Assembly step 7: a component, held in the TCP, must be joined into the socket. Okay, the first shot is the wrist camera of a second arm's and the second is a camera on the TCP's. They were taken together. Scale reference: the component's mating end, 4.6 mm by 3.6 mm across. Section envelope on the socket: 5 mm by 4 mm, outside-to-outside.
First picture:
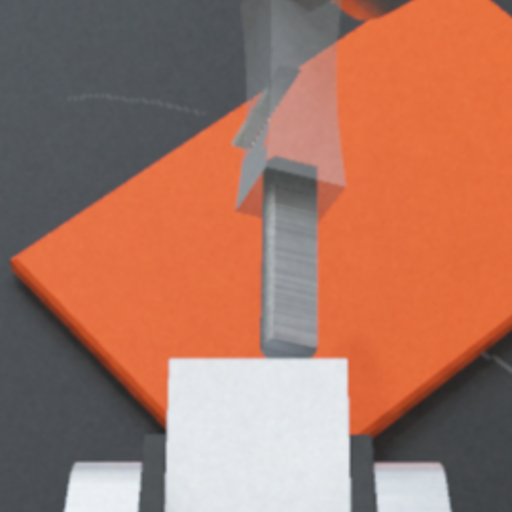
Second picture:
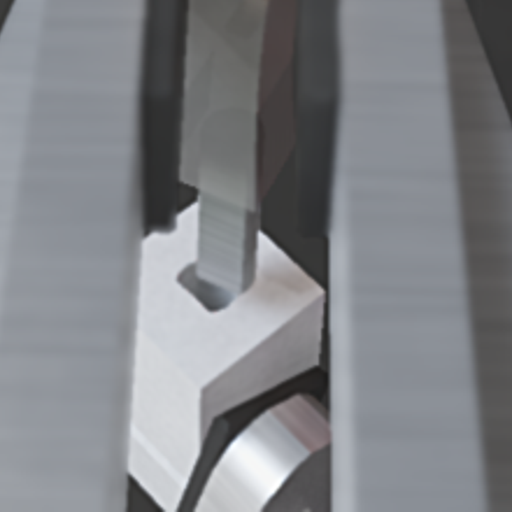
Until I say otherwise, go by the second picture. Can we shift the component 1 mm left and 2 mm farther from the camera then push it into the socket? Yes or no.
No. Twist the component 22° clockwise, as seen from its rear end. Then make that move, and guide it straight in.
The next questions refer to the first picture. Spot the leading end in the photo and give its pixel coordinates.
(288, 350)
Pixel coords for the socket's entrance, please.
(258, 401)
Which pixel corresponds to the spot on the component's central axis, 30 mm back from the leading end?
(291, 51)
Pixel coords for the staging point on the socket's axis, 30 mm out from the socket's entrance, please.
(259, 95)
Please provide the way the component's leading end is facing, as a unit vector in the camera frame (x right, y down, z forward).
[-0.02, 0.90, -0.43]
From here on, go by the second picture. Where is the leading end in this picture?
(226, 273)
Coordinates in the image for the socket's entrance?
(207, 284)
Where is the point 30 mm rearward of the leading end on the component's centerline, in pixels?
(237, 16)
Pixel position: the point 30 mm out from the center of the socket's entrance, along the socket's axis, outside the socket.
(213, 33)
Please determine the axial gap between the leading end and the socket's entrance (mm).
4 mm
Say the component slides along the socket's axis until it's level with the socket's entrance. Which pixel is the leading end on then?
(225, 306)
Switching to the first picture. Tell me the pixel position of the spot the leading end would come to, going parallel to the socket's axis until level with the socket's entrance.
(289, 399)
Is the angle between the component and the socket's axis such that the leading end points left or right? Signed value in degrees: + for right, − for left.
-1
